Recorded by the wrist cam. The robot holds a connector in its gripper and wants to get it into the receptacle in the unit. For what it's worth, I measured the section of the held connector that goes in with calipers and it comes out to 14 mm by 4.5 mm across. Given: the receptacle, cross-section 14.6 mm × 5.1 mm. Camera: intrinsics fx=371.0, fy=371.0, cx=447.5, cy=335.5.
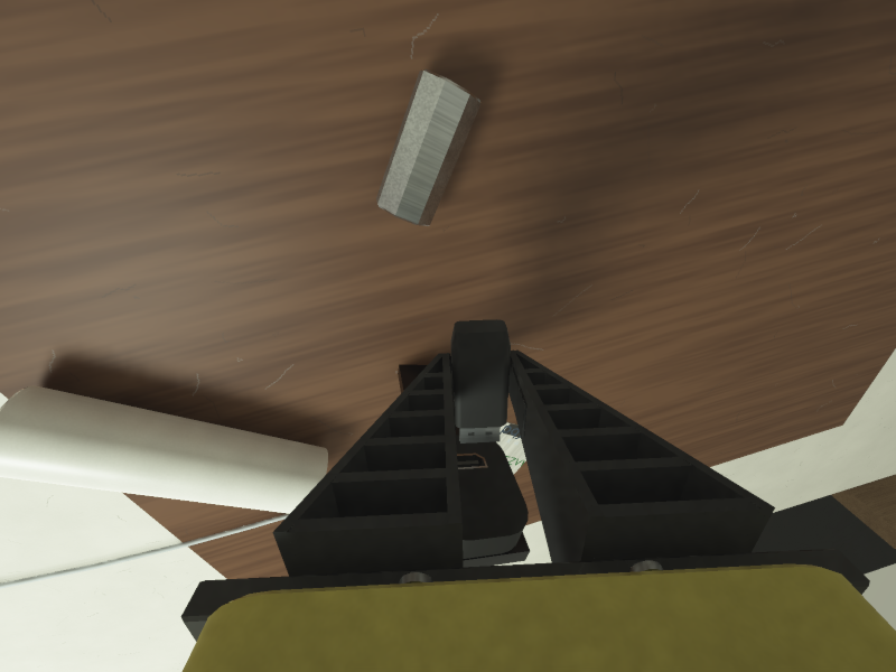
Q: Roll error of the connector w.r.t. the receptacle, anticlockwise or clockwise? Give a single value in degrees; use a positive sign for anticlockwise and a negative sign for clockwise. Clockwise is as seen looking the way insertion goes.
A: -11

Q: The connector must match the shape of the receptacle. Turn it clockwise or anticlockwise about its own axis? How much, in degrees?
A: Anticlockwise, 11°

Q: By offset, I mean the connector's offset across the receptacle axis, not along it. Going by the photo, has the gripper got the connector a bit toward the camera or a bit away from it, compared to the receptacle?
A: A bit away from the camera, 4.2 mm.

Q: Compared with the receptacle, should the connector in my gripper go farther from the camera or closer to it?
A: It should go closer to the camera.

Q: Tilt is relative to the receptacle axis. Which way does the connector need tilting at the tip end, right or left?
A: Left

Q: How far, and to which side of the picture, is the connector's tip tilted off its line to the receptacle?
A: 13° to the right

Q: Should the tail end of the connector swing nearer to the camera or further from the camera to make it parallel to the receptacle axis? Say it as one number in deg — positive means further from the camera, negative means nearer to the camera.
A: -1

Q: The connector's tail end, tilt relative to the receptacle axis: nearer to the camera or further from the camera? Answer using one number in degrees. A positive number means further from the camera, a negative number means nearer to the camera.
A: 1
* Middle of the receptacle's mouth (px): (464, 461)
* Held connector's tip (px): (479, 438)
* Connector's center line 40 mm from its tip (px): (480, 339)
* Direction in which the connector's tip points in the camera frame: [0.03, 0.89, 0.45]
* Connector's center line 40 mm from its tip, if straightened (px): (508, 346)
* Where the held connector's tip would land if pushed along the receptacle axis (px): (474, 455)
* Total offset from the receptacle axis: 5.0 mm
